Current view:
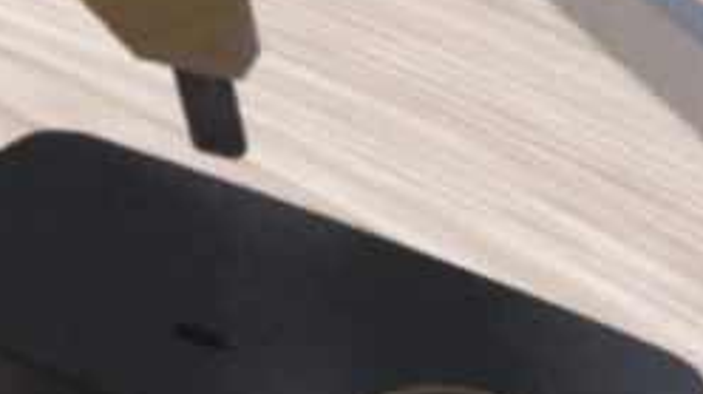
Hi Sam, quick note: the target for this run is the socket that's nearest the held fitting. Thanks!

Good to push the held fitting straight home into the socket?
Not yet. Swing the held fitting's rear end 15 degrees right and 23 degrees away from the camera, pivoting on its tip. Shift the held fitting 0.6 mm right and 1.0 mm away from the camera. Then slide it straight in.

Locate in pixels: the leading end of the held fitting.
(220, 147)

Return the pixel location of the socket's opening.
(199, 335)

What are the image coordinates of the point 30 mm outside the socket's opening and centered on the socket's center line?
(246, 14)

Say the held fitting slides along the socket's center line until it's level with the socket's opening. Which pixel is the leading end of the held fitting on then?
(191, 339)

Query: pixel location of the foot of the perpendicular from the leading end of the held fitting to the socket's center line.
(228, 144)

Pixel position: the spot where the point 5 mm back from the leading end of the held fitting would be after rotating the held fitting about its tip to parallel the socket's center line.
(228, 91)

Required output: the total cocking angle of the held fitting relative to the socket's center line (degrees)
27 degrees
